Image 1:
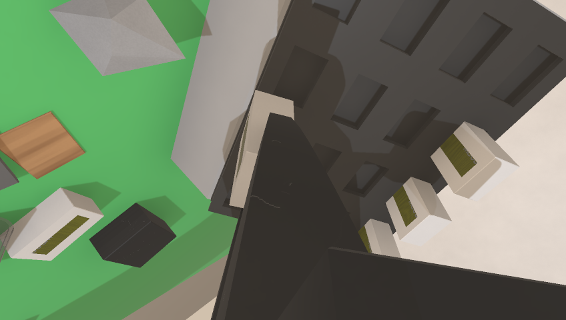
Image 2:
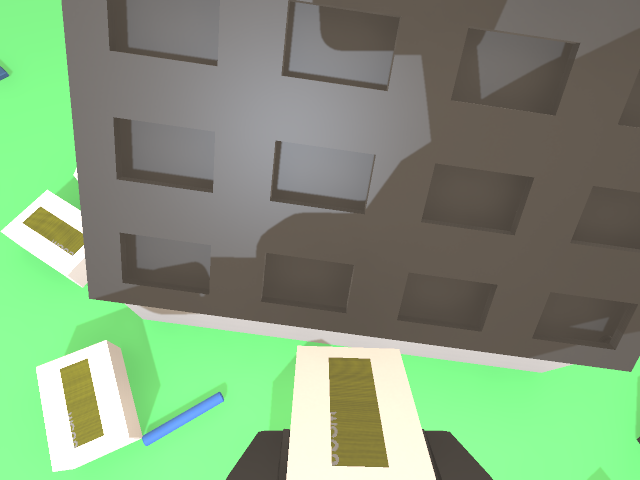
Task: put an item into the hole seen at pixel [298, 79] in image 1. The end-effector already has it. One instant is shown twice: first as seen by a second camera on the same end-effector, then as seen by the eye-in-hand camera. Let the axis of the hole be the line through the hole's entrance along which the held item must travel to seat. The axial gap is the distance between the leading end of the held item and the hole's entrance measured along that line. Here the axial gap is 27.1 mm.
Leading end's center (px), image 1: (265,121)
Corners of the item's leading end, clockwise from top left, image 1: (255,89), (293,100), (274,148), (240,139)
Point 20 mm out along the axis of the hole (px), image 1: (301,96)
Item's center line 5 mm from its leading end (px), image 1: (265,127)
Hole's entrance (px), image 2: (306,283)
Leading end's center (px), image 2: (346,371)
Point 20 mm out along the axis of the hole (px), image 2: (302,315)
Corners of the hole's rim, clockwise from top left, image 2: (265,252), (355,265), (346,313), (260,301)
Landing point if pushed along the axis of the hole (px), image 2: (344,319)
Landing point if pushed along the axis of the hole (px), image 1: (267,94)

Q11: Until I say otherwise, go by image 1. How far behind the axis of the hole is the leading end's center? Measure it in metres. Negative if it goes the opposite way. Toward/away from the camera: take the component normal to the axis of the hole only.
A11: +0.0083

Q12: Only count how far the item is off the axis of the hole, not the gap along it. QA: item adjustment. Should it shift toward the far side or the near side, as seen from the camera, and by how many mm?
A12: Near side, 8.3 mm

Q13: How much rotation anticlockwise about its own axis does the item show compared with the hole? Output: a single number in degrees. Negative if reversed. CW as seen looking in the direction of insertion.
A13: +5

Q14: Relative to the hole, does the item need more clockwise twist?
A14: Yes.

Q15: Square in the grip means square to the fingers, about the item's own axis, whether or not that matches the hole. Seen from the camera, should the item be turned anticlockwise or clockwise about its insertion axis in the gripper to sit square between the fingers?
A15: Anticlockwise

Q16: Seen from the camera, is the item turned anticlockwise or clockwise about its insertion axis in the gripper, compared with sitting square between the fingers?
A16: Clockwise

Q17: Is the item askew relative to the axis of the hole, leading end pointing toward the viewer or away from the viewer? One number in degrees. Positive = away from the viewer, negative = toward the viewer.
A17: -2
